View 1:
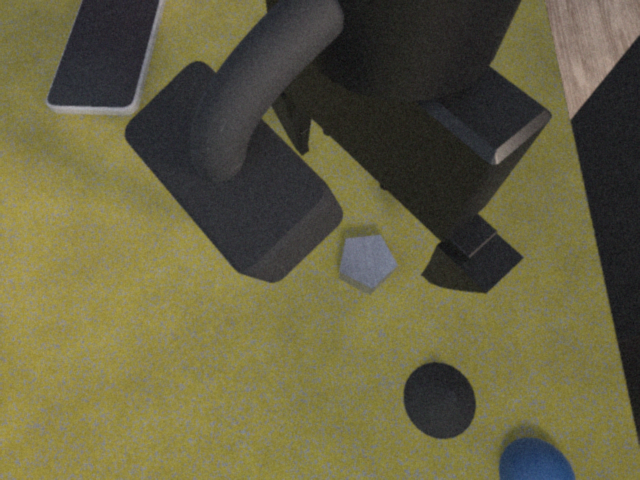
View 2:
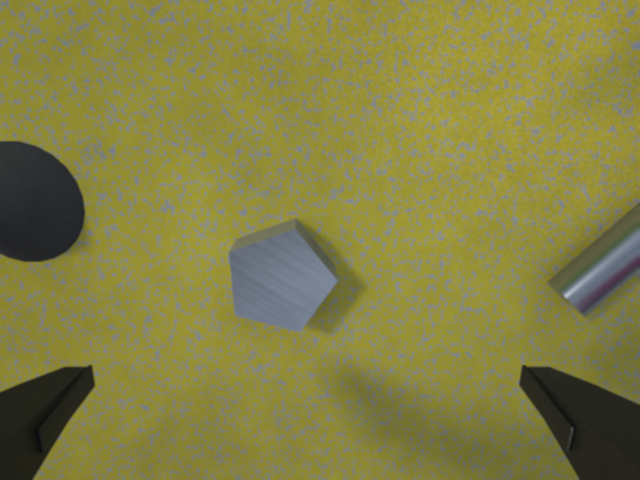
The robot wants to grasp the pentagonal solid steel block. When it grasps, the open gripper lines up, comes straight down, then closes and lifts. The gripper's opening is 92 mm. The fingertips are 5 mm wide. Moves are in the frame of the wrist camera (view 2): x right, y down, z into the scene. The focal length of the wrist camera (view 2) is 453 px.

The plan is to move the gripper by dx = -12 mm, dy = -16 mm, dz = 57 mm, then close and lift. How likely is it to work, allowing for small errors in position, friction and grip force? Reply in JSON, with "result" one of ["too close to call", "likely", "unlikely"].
{"result": "too close to call"}

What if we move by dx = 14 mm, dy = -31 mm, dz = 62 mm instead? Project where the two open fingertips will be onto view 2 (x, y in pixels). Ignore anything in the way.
(223, 234) and (483, 235)
